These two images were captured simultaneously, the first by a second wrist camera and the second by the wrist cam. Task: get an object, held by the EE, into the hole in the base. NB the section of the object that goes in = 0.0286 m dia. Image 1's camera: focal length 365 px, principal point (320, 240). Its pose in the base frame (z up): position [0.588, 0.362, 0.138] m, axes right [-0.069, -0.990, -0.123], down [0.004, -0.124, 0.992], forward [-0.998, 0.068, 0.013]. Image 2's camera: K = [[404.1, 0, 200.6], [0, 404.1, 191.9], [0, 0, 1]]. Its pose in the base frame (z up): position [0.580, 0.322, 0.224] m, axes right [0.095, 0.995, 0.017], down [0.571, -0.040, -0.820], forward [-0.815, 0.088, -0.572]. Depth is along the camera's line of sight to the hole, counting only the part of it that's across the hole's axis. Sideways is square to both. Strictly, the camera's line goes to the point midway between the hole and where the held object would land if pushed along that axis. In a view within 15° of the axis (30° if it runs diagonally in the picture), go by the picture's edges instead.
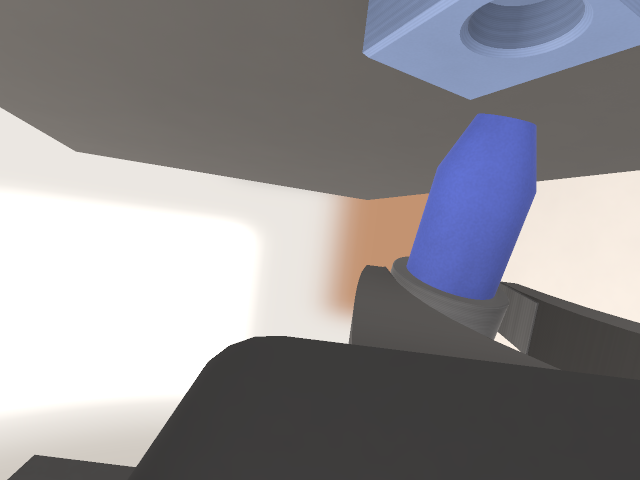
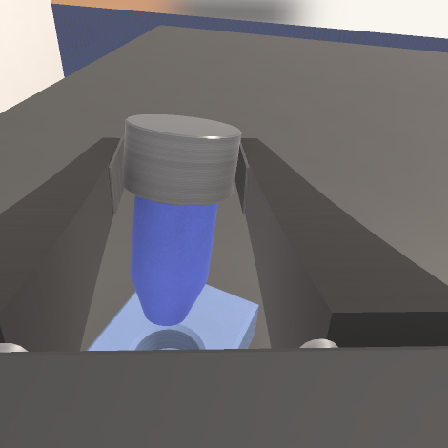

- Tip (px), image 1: (505, 120)
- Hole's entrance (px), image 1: (521, 29)
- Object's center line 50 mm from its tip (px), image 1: (450, 276)
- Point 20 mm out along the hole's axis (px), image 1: (512, 99)
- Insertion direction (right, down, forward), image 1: [0.12, -0.99, -0.01]
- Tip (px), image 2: (165, 312)
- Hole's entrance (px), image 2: (166, 356)
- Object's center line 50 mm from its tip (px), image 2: (177, 188)
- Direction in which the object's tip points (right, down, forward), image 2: [-0.11, 0.94, 0.32]
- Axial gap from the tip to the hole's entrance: 25.2 mm
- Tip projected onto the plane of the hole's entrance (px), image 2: (167, 351)
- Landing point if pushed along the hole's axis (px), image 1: (517, 33)
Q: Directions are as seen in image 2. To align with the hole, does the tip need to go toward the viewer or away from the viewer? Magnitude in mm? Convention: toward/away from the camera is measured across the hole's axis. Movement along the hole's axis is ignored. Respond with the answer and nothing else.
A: Toward, 2.0 mm
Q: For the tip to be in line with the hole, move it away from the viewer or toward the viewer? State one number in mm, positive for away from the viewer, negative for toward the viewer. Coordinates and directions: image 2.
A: -2.0
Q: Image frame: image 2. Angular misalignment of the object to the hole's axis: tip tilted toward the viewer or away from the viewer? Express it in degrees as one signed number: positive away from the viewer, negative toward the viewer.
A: -16
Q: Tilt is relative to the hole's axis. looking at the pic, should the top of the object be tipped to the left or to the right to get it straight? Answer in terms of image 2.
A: left
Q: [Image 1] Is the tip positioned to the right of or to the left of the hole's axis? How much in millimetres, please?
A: Left, 1.0 mm
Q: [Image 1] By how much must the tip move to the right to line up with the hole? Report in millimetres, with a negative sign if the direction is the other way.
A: 1.0
